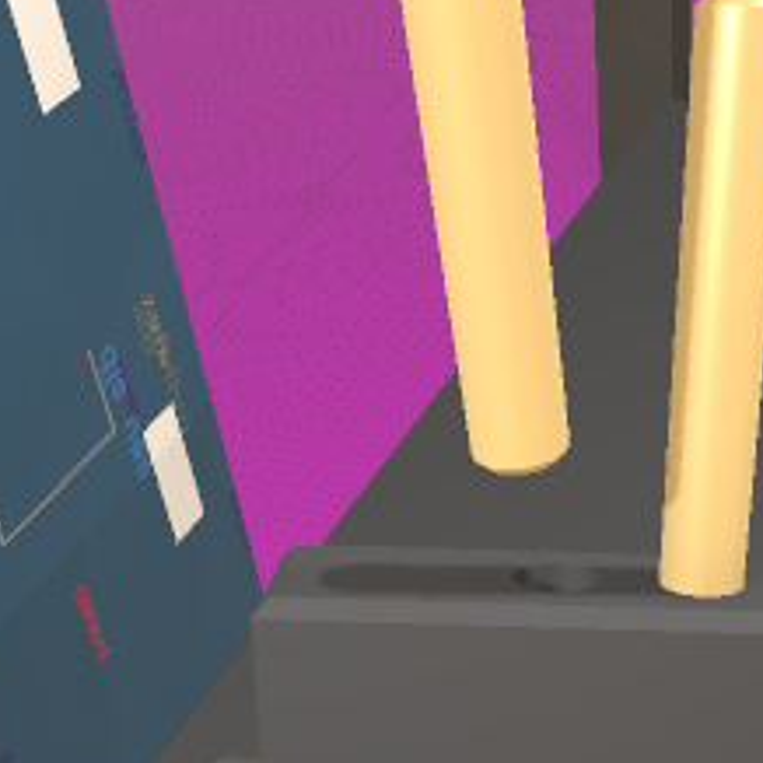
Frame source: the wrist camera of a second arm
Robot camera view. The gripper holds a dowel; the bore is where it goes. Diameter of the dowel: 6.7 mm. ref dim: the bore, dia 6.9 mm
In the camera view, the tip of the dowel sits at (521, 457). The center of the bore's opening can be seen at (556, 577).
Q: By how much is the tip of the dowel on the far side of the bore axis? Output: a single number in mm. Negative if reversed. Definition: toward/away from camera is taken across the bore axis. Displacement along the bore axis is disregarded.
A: -12.1
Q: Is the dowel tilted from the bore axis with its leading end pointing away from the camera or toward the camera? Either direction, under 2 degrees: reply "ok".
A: away
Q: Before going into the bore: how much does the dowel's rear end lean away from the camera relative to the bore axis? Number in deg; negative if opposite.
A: -11
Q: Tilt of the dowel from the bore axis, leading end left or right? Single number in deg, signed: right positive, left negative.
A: 8
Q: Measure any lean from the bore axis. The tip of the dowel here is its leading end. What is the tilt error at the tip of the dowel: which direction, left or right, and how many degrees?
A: Right, 8°
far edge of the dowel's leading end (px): (521, 441)
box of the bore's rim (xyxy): [512, 564, 599, 592]
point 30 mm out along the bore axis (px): (567, 155)
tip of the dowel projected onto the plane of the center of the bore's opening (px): (519, 631)
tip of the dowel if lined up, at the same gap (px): (560, 417)
